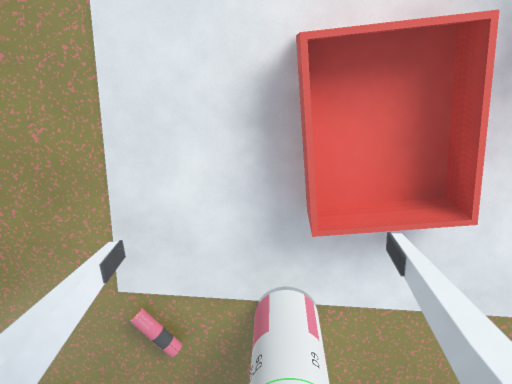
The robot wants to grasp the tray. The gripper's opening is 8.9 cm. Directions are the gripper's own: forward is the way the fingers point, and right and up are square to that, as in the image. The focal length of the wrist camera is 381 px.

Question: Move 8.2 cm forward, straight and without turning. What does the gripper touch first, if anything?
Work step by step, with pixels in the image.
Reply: Path of the gripper's tip: (252, 244) to (260, 173)
Height above the table: 15.8 cm to 7.6 cm
Nothing is in the way.
Answer: Nothing

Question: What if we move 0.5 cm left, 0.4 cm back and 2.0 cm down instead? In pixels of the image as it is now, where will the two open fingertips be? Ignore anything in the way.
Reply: (116, 305) and (371, 300)

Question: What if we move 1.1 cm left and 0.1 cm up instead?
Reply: (92, 247) and (351, 239)

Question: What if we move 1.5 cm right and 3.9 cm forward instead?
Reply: (189, 204) and (396, 197)

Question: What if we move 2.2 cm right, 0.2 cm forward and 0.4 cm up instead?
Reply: (187, 232) and (453, 224)
